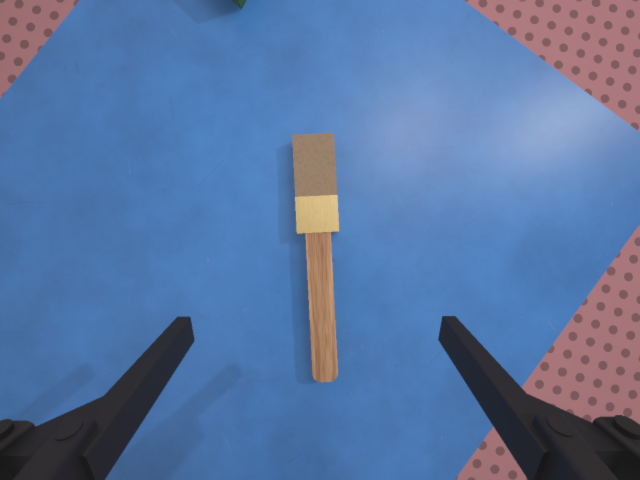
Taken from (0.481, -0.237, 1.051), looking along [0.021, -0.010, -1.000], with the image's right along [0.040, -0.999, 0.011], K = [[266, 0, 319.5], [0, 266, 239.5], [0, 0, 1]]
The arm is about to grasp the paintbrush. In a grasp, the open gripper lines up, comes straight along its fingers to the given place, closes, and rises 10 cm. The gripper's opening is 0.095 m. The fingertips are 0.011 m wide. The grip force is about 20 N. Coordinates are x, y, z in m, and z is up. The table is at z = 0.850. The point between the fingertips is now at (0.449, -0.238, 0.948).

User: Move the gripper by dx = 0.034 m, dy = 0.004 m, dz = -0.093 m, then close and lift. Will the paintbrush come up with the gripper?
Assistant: Yes

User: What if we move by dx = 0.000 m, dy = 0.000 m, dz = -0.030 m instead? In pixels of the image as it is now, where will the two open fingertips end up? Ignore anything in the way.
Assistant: (221, 309) and (412, 309)

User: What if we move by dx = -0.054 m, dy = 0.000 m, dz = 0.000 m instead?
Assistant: (185, 473) and (435, 470)

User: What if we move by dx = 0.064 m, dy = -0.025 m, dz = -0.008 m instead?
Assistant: (268, 171) and (493, 171)

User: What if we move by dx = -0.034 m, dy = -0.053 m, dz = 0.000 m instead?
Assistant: (327, 422) and (574, 421)

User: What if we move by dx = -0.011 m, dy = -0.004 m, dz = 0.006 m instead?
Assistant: (194, 365) and (458, 364)

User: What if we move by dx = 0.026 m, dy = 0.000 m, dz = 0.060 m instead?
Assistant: (21, 281) and (618, 280)

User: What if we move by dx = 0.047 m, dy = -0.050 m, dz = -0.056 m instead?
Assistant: (323, 223) and (481, 223)

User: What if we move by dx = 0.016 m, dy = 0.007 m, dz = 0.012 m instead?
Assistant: (157, 292) and (436, 292)
